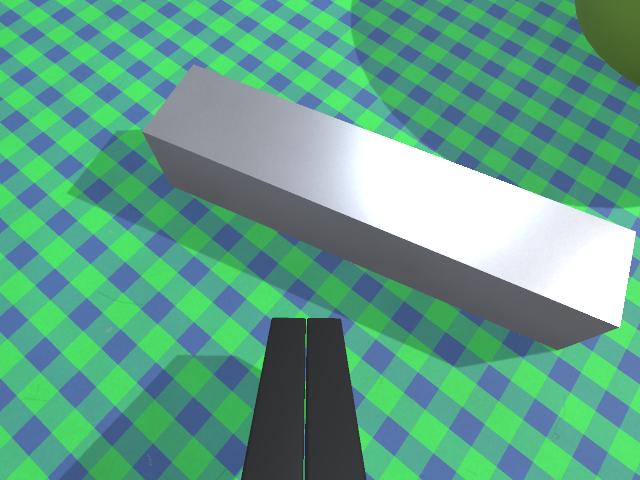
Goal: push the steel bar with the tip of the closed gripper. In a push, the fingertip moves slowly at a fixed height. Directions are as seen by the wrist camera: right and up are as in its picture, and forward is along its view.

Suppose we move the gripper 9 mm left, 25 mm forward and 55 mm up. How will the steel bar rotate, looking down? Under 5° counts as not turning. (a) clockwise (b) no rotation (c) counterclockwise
a
